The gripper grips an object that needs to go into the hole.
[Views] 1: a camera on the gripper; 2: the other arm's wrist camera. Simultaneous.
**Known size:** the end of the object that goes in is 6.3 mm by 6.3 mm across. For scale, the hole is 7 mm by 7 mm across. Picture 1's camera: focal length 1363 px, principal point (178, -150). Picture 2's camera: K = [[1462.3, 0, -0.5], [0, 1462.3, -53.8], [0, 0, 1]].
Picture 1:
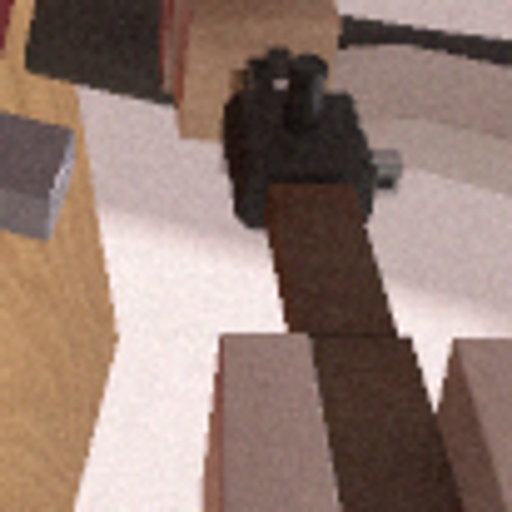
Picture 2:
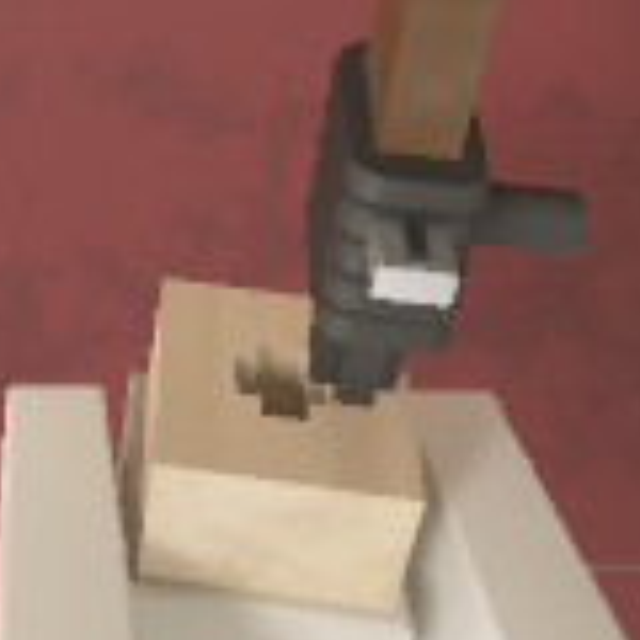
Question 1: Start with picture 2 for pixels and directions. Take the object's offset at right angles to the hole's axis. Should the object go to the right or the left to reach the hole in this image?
The left
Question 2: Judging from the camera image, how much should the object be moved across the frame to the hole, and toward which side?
4 mm toward the left
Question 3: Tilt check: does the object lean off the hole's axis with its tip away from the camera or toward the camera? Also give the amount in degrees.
Away, 2°
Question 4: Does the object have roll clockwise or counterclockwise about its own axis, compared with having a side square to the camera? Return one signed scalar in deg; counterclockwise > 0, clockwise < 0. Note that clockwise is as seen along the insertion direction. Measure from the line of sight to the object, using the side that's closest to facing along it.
13
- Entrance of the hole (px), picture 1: (258, 81)
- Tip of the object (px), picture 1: (274, 67)
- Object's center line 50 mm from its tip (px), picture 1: (357, 396)
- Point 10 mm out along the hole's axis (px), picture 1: (267, 130)
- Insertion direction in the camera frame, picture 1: [-0.05, -0.43, 0.90]
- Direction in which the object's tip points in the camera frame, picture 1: [-0.09, -0.45, 0.89]
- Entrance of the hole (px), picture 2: (283, 381)
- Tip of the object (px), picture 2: (349, 372)
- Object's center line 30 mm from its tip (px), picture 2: (427, 36)
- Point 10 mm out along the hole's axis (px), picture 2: (304, 281)
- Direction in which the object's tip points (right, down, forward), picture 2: [-0.03, 0.84, 0.54]
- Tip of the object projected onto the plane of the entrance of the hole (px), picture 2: (342, 401)
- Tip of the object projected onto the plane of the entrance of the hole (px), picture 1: (271, 53)
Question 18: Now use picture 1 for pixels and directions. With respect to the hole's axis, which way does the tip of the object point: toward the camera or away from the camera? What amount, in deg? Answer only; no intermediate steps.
Toward, 1°
